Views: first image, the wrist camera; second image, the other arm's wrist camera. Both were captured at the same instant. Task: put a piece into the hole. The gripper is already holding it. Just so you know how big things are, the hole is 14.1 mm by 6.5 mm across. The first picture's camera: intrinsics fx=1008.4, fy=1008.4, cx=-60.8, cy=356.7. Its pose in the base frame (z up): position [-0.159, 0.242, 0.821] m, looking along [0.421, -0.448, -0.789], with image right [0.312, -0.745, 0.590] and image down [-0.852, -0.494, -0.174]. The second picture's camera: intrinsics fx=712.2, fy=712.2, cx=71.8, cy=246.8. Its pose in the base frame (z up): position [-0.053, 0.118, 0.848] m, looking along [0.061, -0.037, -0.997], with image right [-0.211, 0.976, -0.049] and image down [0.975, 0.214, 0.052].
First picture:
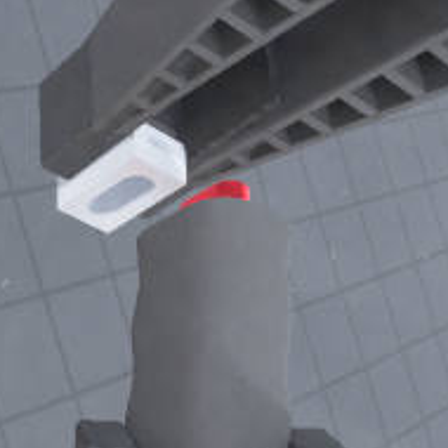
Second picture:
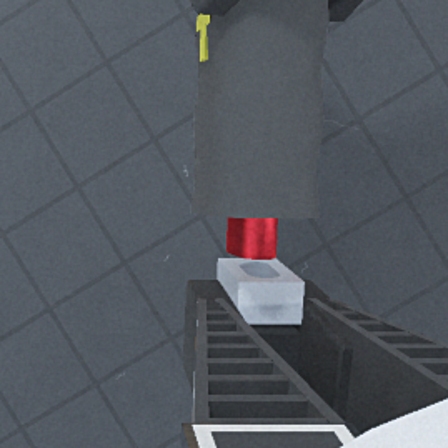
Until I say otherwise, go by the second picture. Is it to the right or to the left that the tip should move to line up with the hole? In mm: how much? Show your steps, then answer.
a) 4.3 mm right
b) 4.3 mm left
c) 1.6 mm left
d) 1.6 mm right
Tip at (250, 255), hole at (258, 269)
Gap along the axis ≈ 6.6 mm
Pushed straight in, it lands at (248, 290)
Its miss has a component of 8.6 px to the left
Scale that way ≈ 5.34 px/mm
Offset = 8.6 / 5.34 = 1.6 mm
Answer: d

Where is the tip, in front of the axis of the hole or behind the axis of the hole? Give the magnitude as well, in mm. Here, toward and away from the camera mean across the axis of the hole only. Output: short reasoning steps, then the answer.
The second picture: tip at (250, 255), hole at (258, 269)
The first picture: tip at (214, 198), hole at (120, 196)
Let g be the gap along the axis, d the offset away from the second picture's camera, and s the offset to the right in the second picture
s ≈ -1.6 mm
In the second picture it looks 2.4 mm out along the axis: 0.97 g + 0.24 d = 2.4
In the first picture it looks 15.4 mm across the axis (right is positive): -0.86 d - 0.51 s = 15.4
Solving: g = 6.7 mm, d = -17.0 mm
Answer: 17.0 mm in front

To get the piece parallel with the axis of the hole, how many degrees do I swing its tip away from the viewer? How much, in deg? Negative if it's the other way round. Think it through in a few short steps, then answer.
If it were straight, the piece would be seen about 77° from end-on
It's seen about 84° from end-on
Its rear end leans 84 - 77 = 7° away from the viewer, so its tip points toward the viewer
Answer: 7

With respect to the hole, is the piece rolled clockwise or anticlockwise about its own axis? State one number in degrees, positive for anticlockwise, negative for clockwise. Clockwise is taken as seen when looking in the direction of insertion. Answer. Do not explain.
5

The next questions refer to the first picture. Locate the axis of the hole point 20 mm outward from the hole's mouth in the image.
(123, 292)

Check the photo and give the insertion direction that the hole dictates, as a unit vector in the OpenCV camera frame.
[0.06, -0.89, 0.45]

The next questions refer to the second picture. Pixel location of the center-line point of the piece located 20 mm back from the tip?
(254, 143)

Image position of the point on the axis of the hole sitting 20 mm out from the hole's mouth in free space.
(263, 171)

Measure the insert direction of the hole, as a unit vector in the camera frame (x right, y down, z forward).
[0.00, 0.98, 0.21]

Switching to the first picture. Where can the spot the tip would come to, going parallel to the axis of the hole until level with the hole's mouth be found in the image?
(211, 166)

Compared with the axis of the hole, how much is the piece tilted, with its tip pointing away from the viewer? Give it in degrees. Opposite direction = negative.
-4

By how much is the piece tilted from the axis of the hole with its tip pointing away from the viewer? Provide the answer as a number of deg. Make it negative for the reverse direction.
-4
